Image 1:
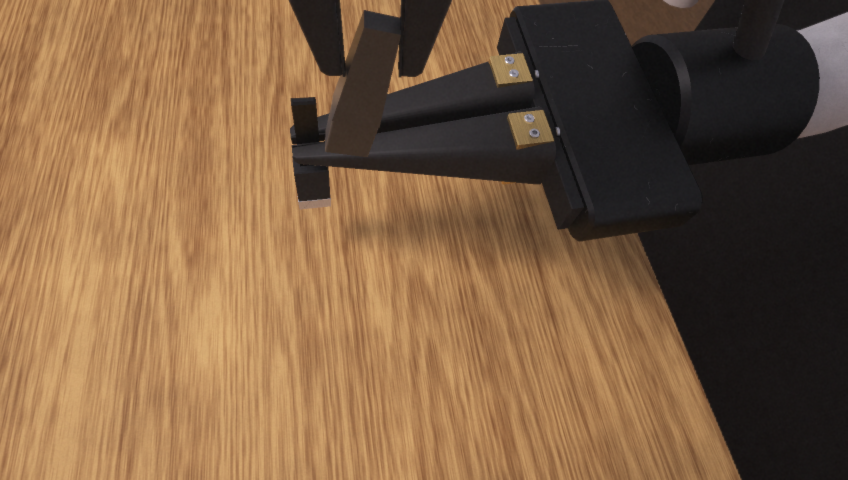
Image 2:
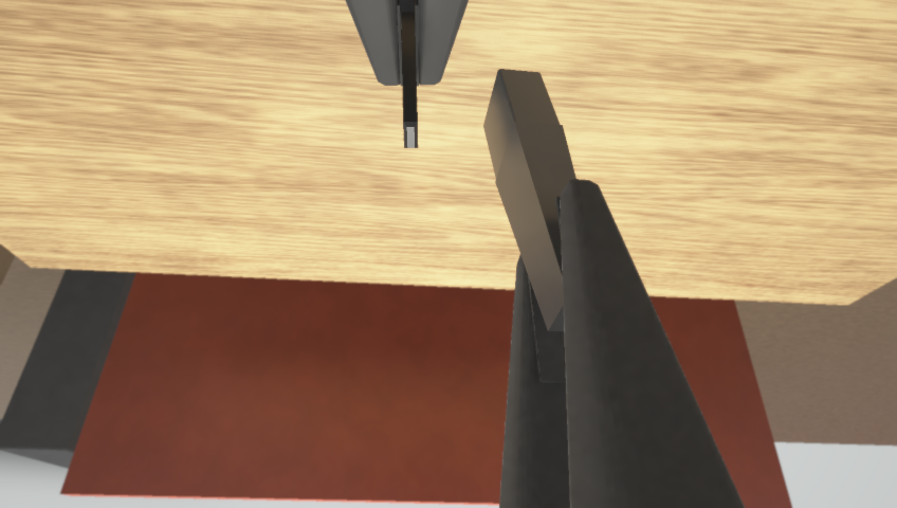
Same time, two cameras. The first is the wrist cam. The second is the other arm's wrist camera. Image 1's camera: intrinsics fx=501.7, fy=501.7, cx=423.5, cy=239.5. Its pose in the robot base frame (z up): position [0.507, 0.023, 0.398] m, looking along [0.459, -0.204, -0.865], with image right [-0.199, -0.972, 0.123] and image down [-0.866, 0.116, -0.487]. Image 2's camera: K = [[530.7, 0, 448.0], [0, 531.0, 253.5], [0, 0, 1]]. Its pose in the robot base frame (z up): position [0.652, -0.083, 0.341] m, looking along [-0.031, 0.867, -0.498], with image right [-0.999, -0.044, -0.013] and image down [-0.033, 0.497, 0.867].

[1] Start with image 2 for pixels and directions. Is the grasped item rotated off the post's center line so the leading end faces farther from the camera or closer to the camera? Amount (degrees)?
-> farther, 9 degrees
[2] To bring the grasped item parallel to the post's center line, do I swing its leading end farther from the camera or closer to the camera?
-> closer
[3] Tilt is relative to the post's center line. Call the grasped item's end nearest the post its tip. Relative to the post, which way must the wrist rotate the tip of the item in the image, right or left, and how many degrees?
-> Right, 4 degrees
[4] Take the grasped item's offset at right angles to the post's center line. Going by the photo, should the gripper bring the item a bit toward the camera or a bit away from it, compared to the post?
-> A bit away from the camera, 11 mm.
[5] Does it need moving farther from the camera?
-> Yes.
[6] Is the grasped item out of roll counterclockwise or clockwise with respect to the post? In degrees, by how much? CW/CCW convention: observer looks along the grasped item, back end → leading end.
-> clockwise, 8 degrees
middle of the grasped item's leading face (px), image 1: (346, 143)
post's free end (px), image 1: (303, 99)
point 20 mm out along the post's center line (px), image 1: (299, 62)
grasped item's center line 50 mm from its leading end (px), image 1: (374, 49)
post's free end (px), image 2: (410, 137)
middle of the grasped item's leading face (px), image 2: (510, 100)
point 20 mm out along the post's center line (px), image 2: (412, 200)
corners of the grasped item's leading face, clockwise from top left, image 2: (498, 67), (541, 71), (522, 130), (482, 127)
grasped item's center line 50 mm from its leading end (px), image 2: (560, 264)
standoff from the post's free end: 2 mm
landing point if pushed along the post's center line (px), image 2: (510, 95)
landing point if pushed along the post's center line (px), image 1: (346, 146)
